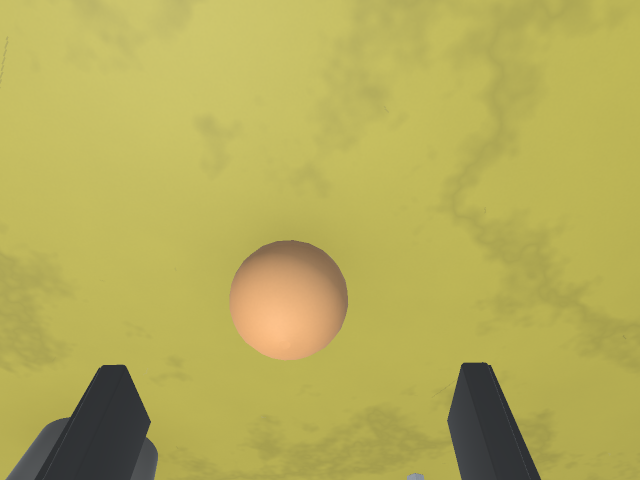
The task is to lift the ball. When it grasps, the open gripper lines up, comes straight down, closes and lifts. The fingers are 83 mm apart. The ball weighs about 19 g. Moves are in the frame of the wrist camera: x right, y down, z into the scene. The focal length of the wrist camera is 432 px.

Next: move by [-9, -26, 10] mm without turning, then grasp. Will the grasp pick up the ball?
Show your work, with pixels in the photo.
Open fingertips: [122, 291] and [409, 288]
Their height above the table: 33 mm
Way in: clear.
The fingers overlap it by 5 mm from their tips.
They meet a corner or a slope.
That's too steep for friction to hold.
Answer: No.
